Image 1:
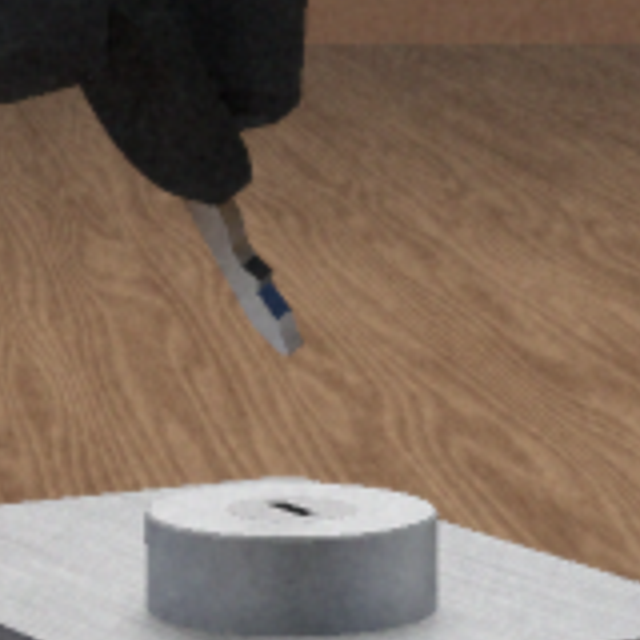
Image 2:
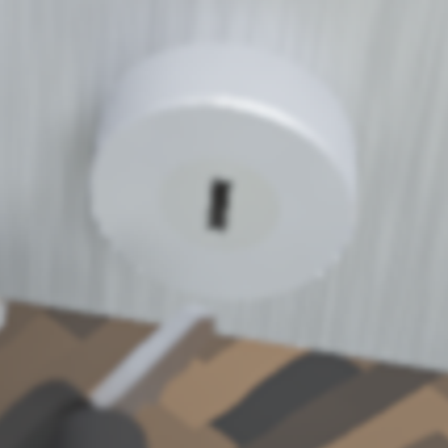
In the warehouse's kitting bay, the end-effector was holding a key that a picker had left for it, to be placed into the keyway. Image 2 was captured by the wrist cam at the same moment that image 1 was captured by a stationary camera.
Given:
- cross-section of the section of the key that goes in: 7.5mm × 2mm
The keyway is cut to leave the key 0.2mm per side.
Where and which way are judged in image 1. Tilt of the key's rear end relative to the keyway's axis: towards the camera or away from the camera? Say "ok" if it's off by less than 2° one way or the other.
towards

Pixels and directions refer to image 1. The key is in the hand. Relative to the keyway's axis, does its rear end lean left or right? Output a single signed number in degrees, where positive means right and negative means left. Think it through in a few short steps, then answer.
Tip at (291, 348)
30 mm back along its center line: (152, 98)
If it were straight, that would be at (289, 46)
The difference has a component of 136.4 px left
At about 10.29 px/mm, that's 136.4 / 10.29 = 13.3 mm
Its rear end leans asin(13.3 / 30) = 26° that way, so its tip points right
Answer: -26

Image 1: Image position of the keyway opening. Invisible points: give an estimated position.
(291, 509)

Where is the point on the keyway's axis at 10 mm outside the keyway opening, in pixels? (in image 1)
(291, 411)

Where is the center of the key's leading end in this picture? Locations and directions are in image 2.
(207, 319)

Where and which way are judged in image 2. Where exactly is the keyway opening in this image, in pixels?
(219, 205)

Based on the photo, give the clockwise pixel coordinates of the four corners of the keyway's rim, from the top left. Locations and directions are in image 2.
(211, 177), (232, 180), (226, 232), (206, 229)

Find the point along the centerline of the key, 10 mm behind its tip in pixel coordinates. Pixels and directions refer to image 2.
(146, 378)

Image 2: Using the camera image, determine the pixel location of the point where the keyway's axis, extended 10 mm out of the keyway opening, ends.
(212, 271)

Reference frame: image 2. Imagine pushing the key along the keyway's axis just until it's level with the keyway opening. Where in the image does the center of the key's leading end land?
(219, 205)

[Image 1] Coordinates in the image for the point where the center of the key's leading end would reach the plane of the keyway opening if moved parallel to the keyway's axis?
(292, 509)

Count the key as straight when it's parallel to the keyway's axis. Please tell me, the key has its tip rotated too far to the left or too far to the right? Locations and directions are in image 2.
Too far to the right.

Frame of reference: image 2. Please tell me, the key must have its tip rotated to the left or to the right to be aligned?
To the left.
